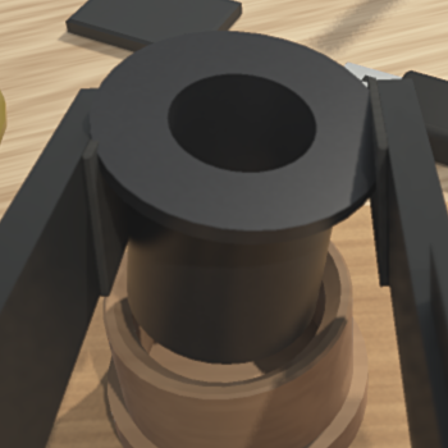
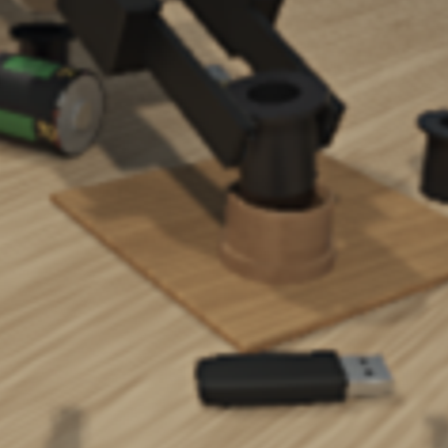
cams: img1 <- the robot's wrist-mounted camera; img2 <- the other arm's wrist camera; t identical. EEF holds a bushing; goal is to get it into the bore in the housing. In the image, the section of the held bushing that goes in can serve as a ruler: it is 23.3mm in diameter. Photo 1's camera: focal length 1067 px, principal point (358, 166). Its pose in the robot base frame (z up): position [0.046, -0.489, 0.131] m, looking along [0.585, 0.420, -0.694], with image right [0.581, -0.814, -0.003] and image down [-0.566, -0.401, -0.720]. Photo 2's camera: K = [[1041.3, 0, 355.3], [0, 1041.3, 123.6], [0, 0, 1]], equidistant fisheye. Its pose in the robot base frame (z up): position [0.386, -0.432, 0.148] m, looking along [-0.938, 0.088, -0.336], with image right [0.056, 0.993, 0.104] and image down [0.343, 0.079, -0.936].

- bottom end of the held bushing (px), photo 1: (223, 286)
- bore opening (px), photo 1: (228, 291)
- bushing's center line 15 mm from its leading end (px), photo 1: (233, 201)
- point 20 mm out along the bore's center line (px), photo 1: (212, 179)
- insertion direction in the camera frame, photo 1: [0.00, 0.72, 0.69]
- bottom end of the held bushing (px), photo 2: (278, 177)
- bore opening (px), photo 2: (281, 191)
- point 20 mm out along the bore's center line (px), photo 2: (287, 128)
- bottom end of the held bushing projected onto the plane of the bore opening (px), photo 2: (277, 188)
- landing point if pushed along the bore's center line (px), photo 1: (226, 305)
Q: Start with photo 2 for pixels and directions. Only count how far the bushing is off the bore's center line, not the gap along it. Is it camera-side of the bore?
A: No.
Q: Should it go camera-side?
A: Yes.
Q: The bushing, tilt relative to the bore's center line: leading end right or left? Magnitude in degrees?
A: right, 7.1 degrees
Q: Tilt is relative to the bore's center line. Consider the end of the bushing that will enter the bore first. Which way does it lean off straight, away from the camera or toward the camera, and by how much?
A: Away from the camera, 6.2°
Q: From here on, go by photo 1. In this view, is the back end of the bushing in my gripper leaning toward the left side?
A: No
